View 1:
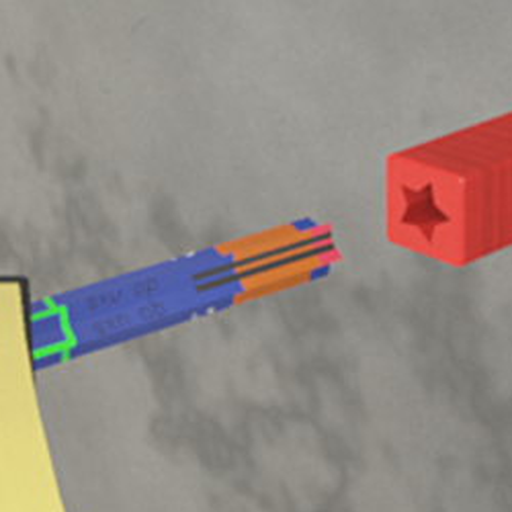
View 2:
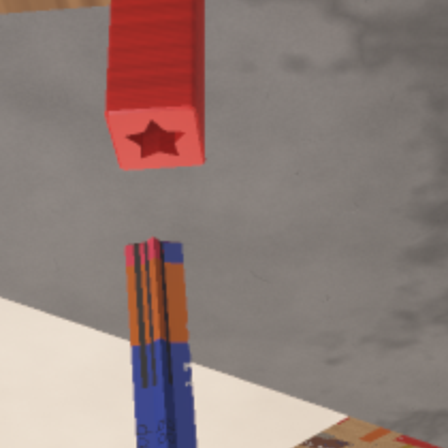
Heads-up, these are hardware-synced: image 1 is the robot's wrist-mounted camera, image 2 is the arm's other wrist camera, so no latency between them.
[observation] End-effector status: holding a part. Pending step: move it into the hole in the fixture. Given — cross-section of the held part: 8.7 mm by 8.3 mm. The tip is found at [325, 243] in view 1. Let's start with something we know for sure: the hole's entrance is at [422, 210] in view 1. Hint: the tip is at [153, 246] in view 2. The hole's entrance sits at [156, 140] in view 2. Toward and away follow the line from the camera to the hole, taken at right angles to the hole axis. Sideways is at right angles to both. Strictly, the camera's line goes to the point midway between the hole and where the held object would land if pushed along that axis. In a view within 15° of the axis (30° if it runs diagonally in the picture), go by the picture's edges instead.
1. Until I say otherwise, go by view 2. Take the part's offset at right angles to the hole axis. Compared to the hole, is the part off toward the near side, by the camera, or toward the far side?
Toward the far side, 0.8 mm.
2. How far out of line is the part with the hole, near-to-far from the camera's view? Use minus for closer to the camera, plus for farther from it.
+0.8 mm
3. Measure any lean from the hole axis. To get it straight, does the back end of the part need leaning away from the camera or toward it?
Toward the camera
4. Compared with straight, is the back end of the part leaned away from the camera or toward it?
Away from the camera
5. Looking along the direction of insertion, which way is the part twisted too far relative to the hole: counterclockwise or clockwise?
clockwise
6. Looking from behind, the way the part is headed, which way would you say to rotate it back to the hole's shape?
Counterclockwise.
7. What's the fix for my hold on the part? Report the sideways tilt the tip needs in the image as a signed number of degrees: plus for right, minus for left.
5°
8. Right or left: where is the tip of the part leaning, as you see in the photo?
left
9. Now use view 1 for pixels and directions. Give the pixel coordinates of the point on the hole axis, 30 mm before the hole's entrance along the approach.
[277, 267]
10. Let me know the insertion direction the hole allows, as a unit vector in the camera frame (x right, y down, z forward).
[0.80, -0.21, 0.56]
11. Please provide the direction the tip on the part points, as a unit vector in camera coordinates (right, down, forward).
[0.90, -0.22, 0.38]
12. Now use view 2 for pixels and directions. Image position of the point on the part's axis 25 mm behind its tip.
[163, 403]
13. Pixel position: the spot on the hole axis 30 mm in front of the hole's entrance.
[152, 301]
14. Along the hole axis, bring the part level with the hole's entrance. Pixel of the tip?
[155, 143]
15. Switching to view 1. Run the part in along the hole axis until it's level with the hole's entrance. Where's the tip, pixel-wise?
[418, 207]
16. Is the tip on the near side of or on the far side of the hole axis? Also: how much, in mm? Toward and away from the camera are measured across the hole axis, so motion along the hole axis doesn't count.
Far side, 0.5 mm
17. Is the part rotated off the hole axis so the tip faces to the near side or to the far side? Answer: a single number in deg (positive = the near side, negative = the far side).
11
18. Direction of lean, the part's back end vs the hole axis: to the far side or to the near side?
Far side
